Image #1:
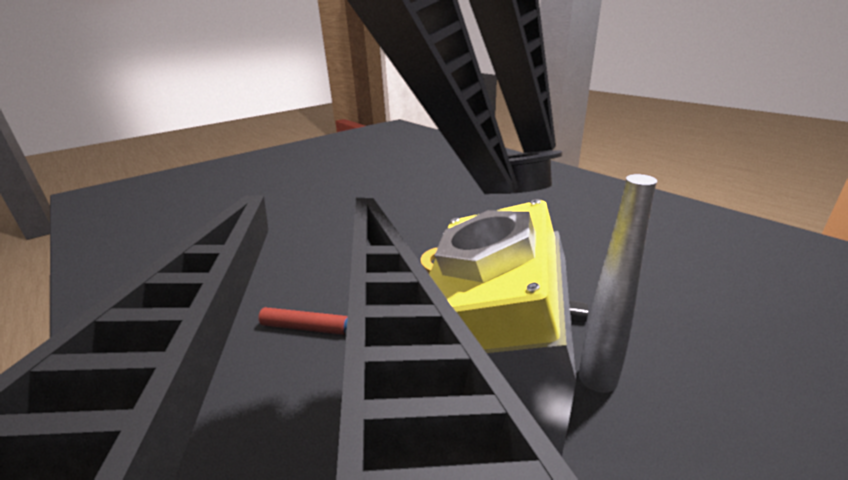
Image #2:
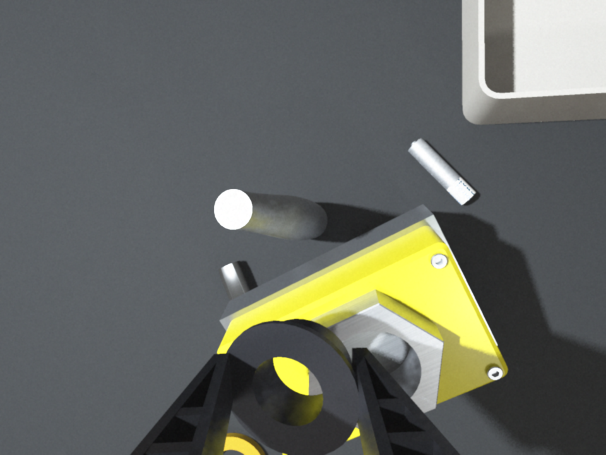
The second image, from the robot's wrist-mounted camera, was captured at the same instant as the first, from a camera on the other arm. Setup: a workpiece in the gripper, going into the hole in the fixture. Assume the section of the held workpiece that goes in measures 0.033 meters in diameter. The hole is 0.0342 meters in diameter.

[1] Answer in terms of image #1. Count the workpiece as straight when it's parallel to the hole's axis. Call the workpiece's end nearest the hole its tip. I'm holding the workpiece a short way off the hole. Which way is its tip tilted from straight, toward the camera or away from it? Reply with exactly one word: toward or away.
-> toward
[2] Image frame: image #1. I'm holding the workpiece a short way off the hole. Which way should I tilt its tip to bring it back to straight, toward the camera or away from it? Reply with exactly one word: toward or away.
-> away
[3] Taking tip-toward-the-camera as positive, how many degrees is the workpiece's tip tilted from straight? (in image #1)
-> 11.4 degrees
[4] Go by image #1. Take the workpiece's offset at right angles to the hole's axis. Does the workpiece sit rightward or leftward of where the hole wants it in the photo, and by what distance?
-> Rightward, 24 mm
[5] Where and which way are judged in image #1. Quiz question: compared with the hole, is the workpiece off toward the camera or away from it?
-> Away from it
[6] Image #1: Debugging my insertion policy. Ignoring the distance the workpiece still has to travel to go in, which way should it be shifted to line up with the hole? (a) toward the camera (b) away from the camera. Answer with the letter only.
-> a
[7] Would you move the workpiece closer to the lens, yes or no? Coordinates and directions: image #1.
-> Yes
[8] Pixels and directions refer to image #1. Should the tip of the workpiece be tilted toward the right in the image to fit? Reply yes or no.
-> yes
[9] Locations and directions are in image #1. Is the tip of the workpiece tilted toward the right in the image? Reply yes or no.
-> no
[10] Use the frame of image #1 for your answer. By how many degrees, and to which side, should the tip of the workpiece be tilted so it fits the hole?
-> 11.6° to the right
